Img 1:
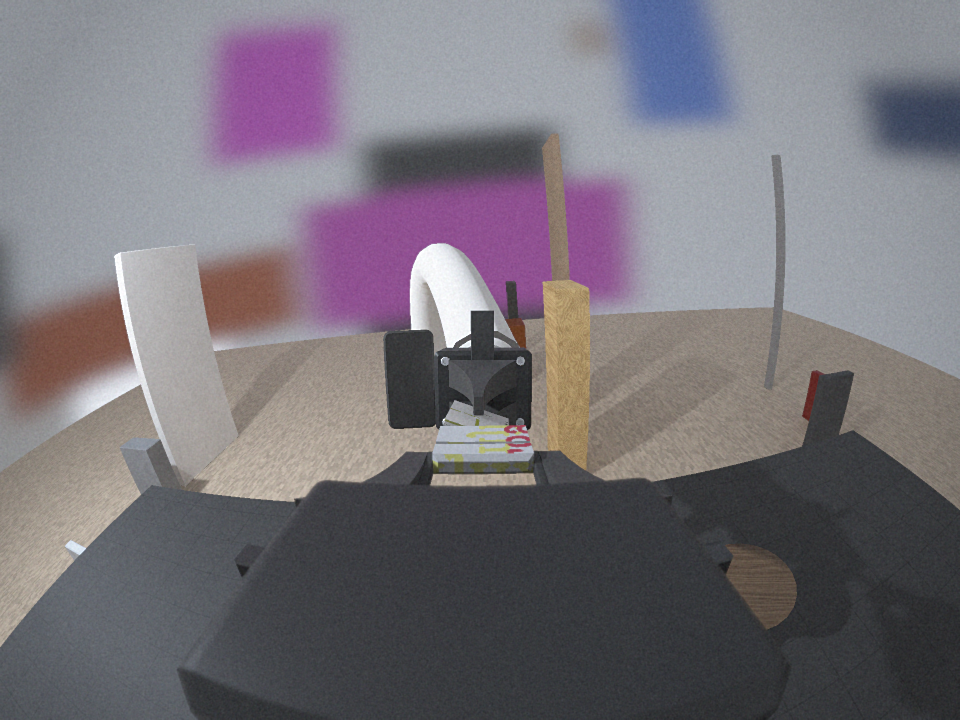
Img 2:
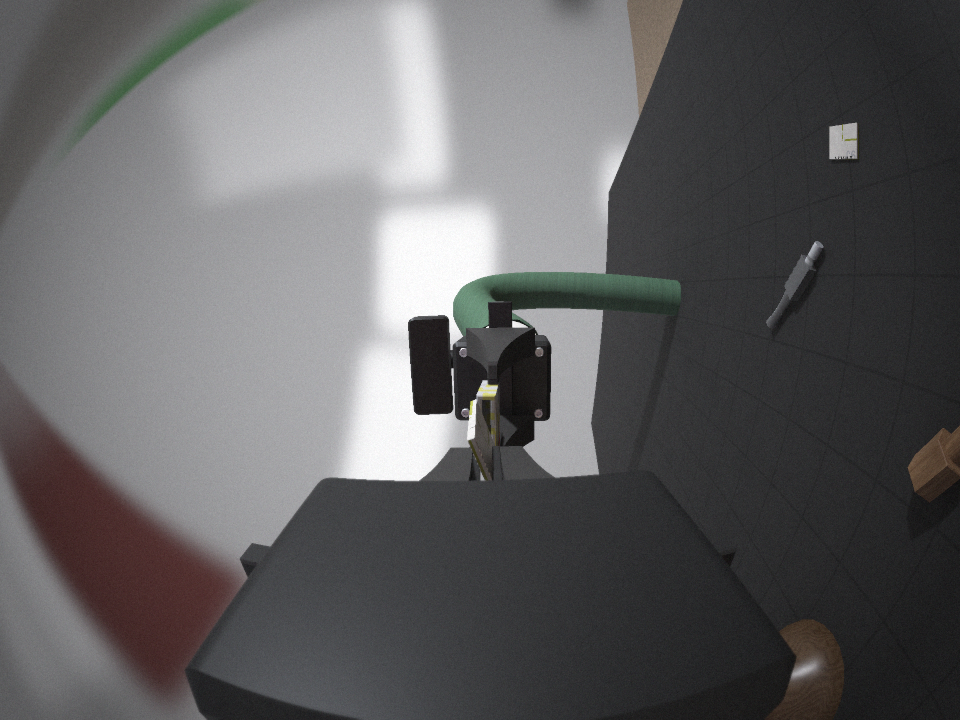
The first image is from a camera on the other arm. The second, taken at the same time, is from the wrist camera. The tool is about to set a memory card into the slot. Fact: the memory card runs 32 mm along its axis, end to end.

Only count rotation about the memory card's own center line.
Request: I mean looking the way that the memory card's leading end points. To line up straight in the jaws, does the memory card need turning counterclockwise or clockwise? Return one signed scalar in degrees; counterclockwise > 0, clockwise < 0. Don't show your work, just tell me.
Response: -19
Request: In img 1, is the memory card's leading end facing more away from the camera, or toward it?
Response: Toward
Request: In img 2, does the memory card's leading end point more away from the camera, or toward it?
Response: Away
